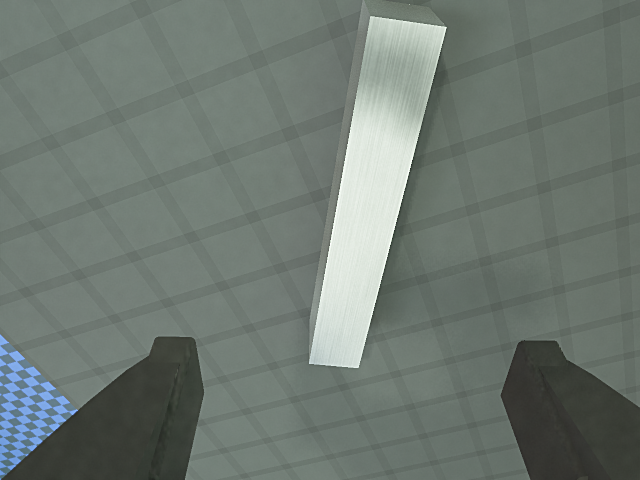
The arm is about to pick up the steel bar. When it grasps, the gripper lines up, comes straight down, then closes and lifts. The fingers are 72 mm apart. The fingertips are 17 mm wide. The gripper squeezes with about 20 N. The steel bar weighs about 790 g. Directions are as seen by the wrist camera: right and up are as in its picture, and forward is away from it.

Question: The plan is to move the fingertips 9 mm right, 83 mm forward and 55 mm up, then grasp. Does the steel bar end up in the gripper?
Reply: Yes
